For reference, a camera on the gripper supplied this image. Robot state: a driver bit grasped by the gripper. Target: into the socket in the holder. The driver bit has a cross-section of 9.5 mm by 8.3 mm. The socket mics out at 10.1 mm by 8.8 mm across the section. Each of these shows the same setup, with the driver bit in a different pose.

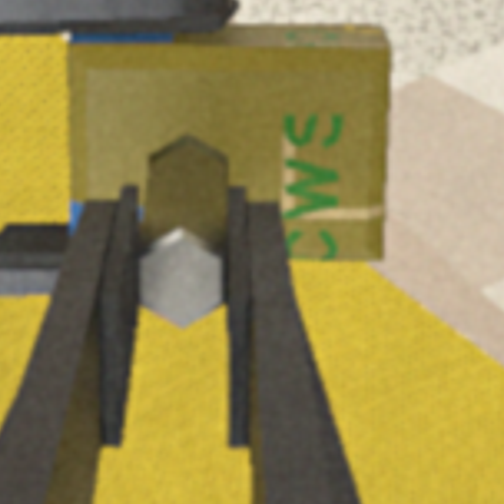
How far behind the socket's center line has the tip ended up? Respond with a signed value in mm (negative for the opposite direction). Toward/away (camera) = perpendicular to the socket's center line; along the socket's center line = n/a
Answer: 0.0

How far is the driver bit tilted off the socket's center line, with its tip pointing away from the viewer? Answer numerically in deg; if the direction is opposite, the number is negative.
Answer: 0

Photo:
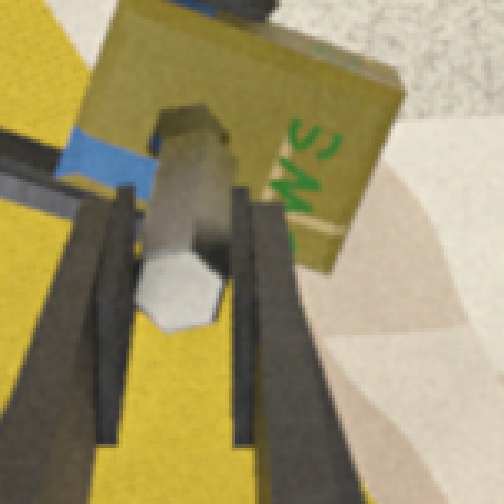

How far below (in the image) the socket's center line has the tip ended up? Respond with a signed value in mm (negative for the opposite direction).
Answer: -1.3

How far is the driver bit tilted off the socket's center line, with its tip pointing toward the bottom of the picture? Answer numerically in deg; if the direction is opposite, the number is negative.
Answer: -6

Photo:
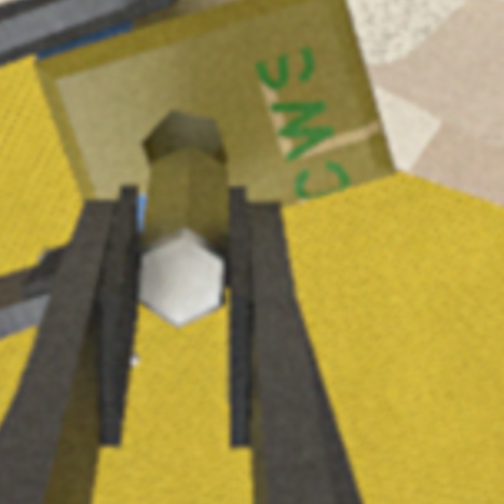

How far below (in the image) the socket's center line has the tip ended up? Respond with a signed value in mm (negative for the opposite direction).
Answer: 2.0

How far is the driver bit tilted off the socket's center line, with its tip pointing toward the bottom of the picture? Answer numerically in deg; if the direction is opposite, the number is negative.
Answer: 0

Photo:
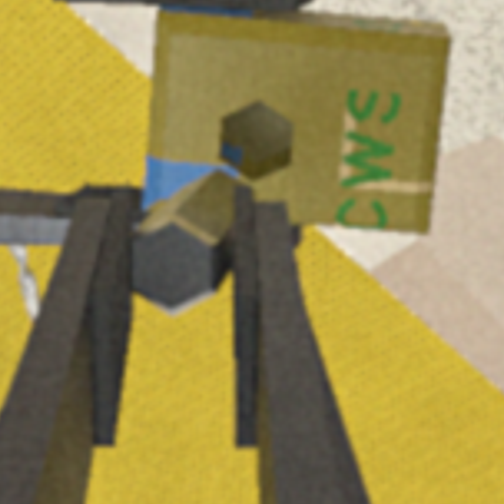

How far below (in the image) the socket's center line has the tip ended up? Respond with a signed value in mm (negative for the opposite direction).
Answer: 3.5

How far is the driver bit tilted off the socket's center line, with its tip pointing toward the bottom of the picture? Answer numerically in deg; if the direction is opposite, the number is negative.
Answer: 4

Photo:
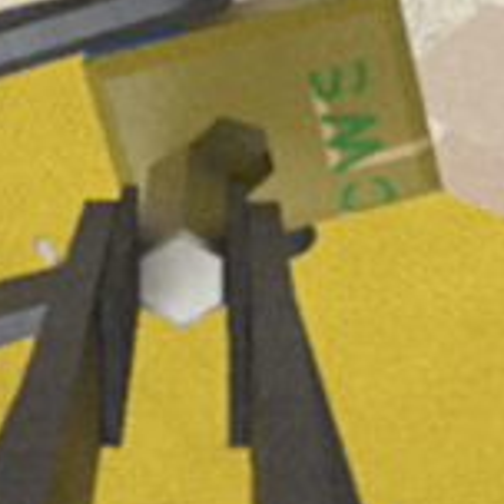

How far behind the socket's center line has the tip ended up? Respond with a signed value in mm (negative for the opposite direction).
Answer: 1.8

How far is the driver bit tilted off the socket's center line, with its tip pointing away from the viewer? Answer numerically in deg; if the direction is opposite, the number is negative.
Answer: 0
